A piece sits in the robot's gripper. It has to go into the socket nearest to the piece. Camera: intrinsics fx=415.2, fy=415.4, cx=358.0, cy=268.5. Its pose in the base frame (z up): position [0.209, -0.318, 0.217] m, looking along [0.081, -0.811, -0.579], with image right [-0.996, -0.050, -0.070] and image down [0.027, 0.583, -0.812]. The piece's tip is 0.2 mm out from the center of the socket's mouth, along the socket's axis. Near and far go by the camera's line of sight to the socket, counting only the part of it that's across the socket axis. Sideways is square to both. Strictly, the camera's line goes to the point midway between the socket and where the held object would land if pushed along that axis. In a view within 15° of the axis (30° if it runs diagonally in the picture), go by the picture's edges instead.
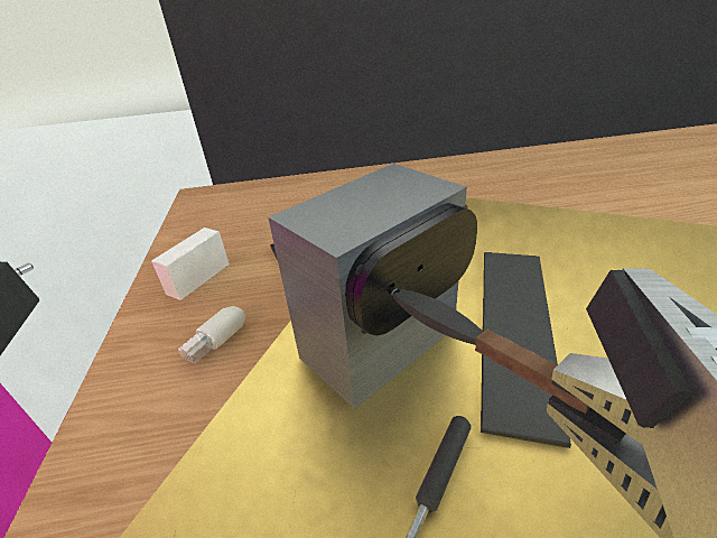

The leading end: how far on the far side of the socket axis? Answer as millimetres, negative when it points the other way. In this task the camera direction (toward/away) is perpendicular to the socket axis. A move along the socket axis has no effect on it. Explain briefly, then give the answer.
Leading end at [389, 289], socket at [391, 286]
Gap along the axis ≈ 0.2 mm
Pushed straight in, it lands at [389, 288]
Its miss has a component of 1.1 px nearer to the camera
Scale that way ≈ 1.35 px/mm
Offset = 1.1 / 1.35 = 0.8 mm
=> -0.8
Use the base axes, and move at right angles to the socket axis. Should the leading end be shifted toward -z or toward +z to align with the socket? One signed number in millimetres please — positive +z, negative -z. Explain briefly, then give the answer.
Move toward the bottom of the picture ≈ -1.4 mm, along [0.53, 0.53, -0.66]
Move further from the camera ≈ 0.8 mm, along [-0.47, -0.47, -0.75]
z: -1.4 × -0.66 + 0.8 × -0.75 = 0.3 mm
=> 0.3
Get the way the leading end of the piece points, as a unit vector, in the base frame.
[0.67, -0.73, -0.09]
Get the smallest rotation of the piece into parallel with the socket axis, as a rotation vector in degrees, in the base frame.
[-4, -4, 2]
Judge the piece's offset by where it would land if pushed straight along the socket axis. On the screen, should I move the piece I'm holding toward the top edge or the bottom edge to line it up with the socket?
top
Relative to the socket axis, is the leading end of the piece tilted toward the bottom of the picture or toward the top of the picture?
Down
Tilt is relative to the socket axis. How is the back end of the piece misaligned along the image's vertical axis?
Tilted up
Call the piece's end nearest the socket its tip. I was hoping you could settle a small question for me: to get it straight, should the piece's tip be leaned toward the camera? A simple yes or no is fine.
Yes
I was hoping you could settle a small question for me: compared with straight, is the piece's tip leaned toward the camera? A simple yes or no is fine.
No
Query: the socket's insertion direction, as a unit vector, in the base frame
[0.71, -0.71, 0.00]
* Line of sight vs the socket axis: 56°
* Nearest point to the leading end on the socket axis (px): [392, 286]
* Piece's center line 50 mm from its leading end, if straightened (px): [494, 351]
